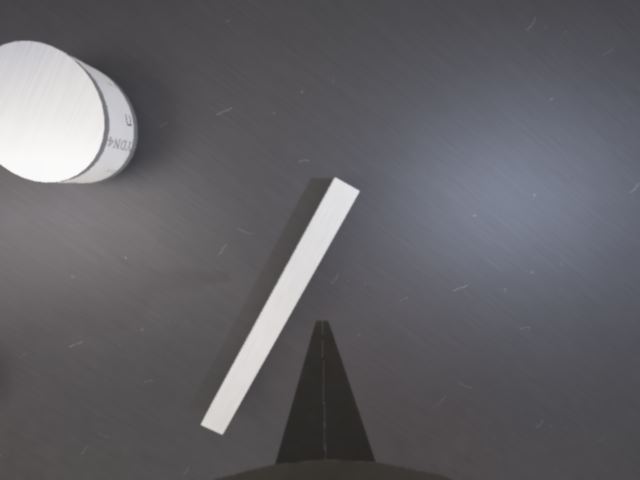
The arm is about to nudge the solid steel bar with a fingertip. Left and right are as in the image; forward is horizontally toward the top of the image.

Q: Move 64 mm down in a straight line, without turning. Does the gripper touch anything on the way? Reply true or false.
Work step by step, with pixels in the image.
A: Path of the gripper's tip: (322, 326) to (321, 284)
Height above the table: 95 mm to 31 mm
Nothing is in the way.
Answer: false
